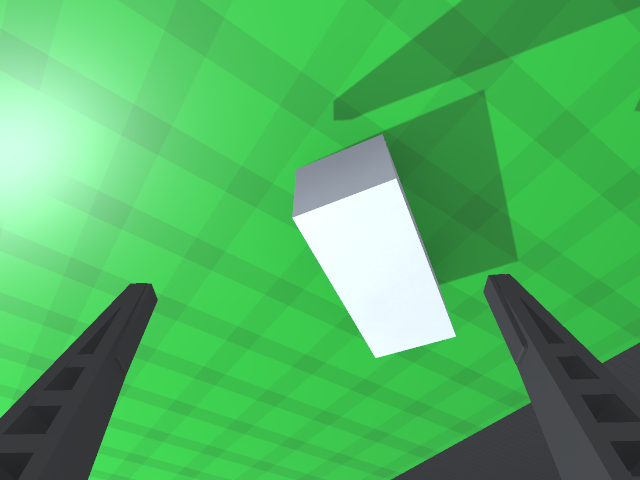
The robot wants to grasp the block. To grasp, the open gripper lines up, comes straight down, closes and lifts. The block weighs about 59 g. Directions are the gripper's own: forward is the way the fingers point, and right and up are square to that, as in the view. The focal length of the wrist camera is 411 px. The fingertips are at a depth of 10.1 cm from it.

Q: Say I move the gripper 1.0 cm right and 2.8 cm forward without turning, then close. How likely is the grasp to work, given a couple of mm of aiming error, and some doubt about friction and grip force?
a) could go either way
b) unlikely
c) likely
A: c

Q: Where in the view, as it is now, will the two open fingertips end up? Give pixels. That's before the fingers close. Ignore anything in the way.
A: [216, 223] and [487, 215]

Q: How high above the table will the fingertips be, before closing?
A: 2.5 cm
